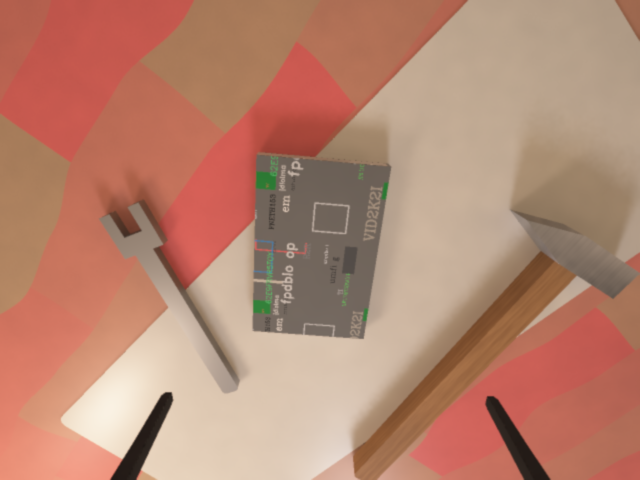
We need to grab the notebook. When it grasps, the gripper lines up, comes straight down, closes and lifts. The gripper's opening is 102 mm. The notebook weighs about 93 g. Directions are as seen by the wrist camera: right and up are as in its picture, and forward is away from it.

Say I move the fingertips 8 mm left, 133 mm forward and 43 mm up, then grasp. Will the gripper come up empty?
No

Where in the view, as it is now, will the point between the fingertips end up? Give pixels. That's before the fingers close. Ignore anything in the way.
(313, 252)

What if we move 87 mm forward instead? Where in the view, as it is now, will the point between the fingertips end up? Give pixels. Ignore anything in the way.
(325, 331)

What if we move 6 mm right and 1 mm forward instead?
(347, 397)

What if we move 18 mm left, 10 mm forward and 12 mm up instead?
(278, 352)

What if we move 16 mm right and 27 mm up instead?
(380, 314)

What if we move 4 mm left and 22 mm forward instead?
(317, 373)

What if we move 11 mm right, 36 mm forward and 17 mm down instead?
(353, 403)

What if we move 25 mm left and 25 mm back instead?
(237, 440)

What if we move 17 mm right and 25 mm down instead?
(383, 474)
